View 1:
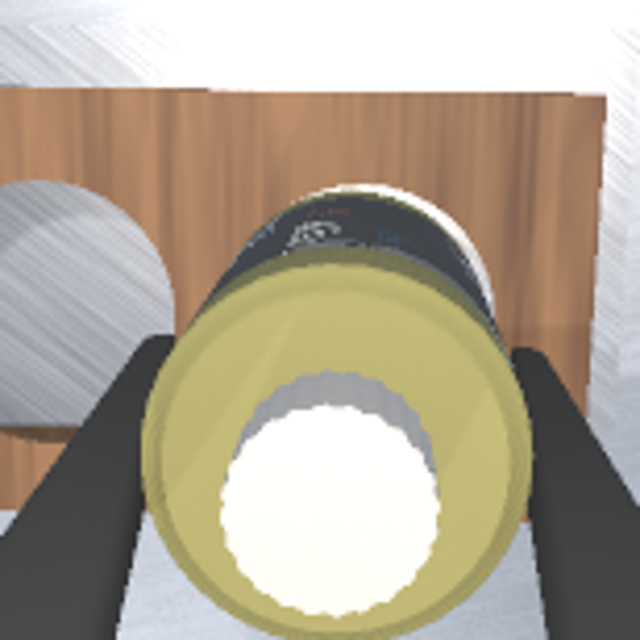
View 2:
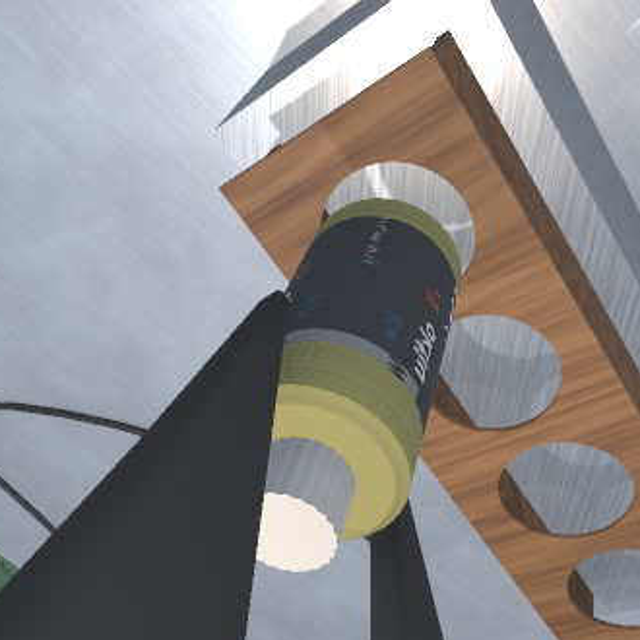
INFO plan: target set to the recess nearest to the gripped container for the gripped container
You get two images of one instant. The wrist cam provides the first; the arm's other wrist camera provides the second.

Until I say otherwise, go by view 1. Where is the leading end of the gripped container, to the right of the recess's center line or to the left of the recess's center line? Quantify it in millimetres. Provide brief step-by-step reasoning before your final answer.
Leading end at x=351, y=324, recess at x=361, y=321
Gap along the axis ≈ 9.7 mm
Pushed straight in, it lands at x=353, y=311
Its miss has a component of 7.7 px to the left
Scale that way ≈ 8.03 px/mm
Offset = 7.7 / 8.03 = 1.0 mm
=> 1.0 mm left
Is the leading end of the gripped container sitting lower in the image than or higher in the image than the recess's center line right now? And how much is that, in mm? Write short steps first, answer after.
Leading end at x=351, y=324, recess at x=361, y=321
Gap along the axis ≈ 9.7 mm
Pushed straight in, it lands at x=353, y=311
Its miss has a component of 9.6 px toward the top of the picture
Scale that way ≈ 8.03 px/mm
Offset = 9.6 / 8.03 = 1.2 mm
=> 1.2 mm higher
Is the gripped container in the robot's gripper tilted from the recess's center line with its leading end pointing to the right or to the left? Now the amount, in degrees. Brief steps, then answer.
Leading end at x=351, y=324
50 mm back along its center line: x=339, y=423
If it were straight, that would be at x=337, y=422
The difference has a component of 2.7 px to the right
At about 11.35 px/mm, that's 2.7 / 11.35 = 0.2 mm
Its rear end leans asin(0.2 / 50) = 0° that way
=> 0°
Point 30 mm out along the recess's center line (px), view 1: x=355, y=368
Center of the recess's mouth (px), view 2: x=396, y=238
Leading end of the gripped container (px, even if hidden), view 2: x=385, y=267
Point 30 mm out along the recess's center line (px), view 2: x=367, y=313
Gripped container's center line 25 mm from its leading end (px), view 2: x=360, y=332
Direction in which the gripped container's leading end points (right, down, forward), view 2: [0.25, -0.65, 0.72]
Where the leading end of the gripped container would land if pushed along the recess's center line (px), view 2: x=393, y=244
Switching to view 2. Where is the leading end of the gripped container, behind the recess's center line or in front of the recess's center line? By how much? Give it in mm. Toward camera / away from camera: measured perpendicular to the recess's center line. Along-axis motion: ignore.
1.5 mm behind
